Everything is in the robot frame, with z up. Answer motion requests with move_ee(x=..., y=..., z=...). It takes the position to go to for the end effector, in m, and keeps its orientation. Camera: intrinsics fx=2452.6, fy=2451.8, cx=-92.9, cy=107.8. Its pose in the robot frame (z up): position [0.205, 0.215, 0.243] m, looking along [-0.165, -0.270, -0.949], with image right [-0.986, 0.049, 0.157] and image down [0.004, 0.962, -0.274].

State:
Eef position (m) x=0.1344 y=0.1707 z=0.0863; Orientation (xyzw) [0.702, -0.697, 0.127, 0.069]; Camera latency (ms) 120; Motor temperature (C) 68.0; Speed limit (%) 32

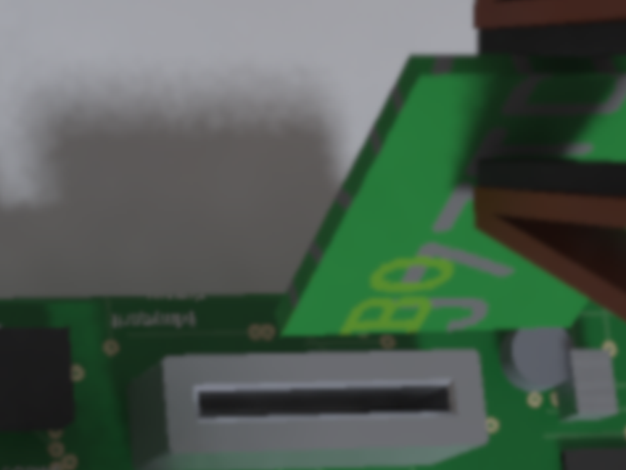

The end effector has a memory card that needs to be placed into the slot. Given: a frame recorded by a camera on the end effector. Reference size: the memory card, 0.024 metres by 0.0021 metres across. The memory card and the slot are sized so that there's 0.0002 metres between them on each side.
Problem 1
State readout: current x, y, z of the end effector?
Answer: x=0.1344 y=0.1707 z=0.0863
